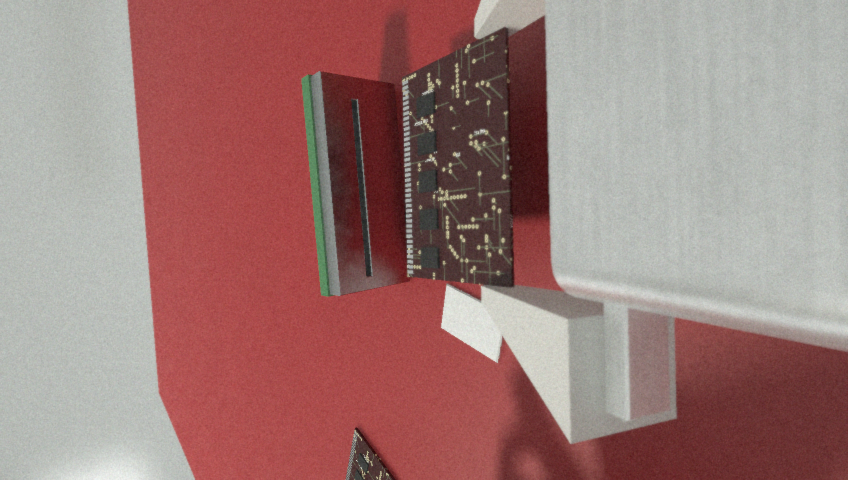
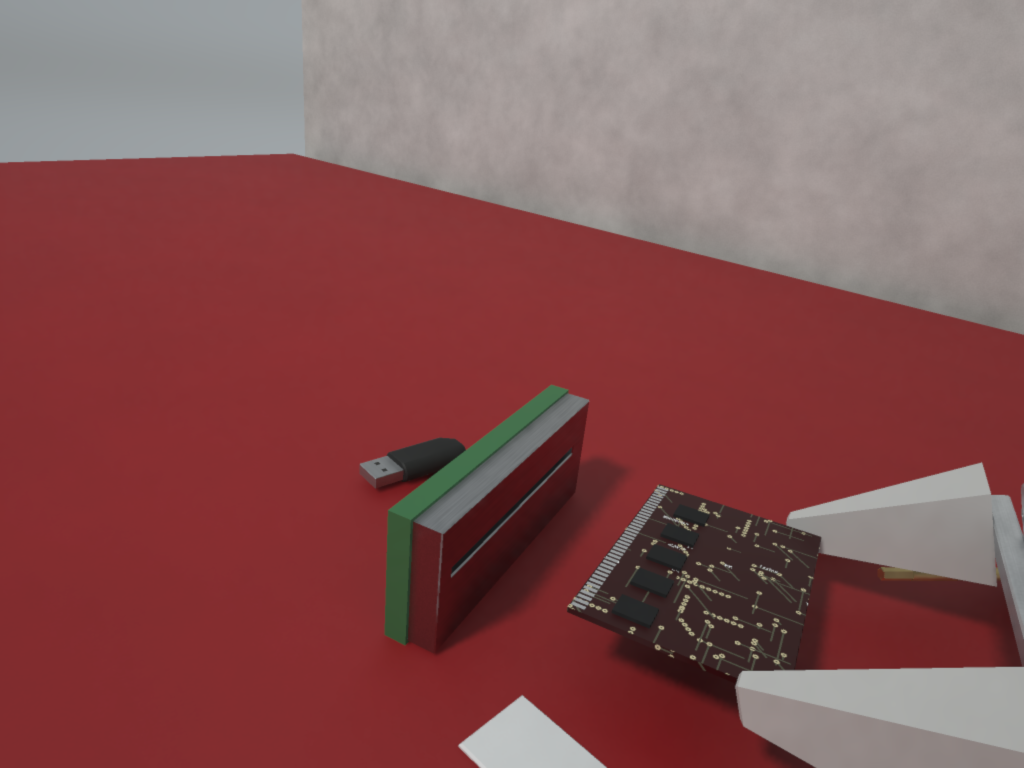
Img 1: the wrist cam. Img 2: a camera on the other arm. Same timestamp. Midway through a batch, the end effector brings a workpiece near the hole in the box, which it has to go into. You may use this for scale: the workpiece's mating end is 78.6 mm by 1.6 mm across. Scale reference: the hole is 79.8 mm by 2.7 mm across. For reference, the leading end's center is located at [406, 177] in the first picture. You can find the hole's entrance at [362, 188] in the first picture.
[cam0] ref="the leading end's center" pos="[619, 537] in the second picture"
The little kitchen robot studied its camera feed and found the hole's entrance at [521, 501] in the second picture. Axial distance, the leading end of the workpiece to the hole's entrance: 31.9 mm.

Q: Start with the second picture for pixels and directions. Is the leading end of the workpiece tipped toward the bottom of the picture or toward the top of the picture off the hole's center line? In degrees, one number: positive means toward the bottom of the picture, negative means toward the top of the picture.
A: 1
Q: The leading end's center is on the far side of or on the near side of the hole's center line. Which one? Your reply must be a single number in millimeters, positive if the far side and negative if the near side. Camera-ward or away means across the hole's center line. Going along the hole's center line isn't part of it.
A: 1.6
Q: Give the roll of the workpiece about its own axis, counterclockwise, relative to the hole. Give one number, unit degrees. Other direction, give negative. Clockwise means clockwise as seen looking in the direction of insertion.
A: -4
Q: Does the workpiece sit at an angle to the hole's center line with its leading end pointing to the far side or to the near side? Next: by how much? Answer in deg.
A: 0°
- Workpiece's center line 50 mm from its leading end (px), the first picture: [504, 158]
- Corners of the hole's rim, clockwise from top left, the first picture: [352, 100], [357, 101], [371, 274], [366, 275]
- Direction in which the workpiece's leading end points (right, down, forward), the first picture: [-0.64, 0.01, 0.77]
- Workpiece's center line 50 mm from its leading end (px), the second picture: [798, 603]
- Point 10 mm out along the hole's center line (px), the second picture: [550, 512]
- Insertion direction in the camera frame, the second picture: [-0.88, -0.27, 0.40]
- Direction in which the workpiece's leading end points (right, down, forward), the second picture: [-0.88, -0.25, 0.41]
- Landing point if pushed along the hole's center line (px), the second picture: [523, 501]
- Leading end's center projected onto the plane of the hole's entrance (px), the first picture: [362, 185]
